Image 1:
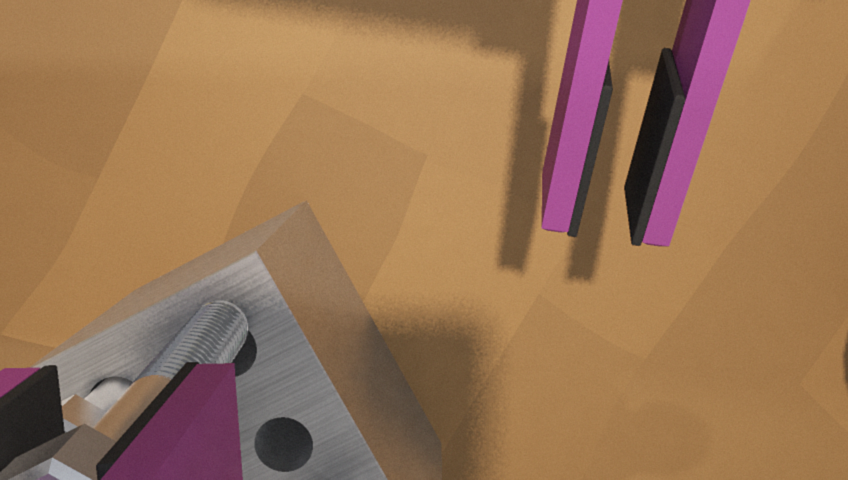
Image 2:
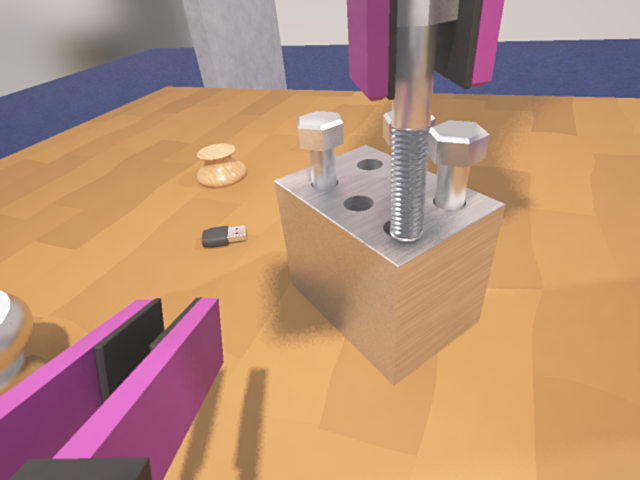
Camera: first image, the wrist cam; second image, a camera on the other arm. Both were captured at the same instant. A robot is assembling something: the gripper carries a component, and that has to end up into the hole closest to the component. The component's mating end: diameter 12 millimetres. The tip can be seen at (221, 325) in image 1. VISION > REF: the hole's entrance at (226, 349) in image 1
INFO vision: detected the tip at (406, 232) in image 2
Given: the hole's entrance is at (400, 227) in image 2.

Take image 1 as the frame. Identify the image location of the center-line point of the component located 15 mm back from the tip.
(201, 351)

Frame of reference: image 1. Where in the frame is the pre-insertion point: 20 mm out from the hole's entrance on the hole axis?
(201, 383)

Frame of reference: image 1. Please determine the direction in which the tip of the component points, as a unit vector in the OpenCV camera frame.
[0.02, -0.23, 0.97]

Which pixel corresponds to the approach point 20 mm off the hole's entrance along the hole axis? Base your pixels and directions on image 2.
(401, 181)

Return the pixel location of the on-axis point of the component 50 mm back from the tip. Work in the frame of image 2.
(412, 92)

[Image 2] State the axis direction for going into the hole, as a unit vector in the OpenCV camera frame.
[0.09, 0.80, 0.59]

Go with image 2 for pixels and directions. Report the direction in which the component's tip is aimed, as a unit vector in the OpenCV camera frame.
[0.09, 0.82, 0.56]

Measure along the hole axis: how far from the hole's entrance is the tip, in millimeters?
1.5 mm

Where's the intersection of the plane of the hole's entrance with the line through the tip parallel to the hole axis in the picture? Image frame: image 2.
(406, 236)

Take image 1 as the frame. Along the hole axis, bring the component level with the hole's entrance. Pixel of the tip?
(223, 323)

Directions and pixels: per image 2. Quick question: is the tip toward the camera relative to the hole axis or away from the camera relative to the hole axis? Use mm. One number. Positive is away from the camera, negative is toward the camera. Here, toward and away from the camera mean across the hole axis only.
-5.2

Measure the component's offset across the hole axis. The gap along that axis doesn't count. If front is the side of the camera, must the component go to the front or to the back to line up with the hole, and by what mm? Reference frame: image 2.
To the back, 5.2 mm.

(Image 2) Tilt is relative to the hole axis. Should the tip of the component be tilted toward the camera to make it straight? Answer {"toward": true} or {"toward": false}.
{"toward": false}

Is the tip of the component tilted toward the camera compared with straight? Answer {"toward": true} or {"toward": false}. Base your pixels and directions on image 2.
{"toward": true}

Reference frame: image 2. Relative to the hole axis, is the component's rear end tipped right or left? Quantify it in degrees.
0°

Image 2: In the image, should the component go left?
Yes

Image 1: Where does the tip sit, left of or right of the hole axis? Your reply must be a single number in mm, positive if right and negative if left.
-0.5

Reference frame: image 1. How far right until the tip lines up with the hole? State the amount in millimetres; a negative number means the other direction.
0.5

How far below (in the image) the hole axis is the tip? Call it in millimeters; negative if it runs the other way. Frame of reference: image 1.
-5.7

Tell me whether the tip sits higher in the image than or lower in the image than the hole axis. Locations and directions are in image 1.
higher

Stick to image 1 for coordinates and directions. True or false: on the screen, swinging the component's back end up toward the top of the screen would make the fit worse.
False

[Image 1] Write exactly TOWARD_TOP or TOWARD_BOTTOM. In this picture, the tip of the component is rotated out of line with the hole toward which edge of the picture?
TOWARD_TOP
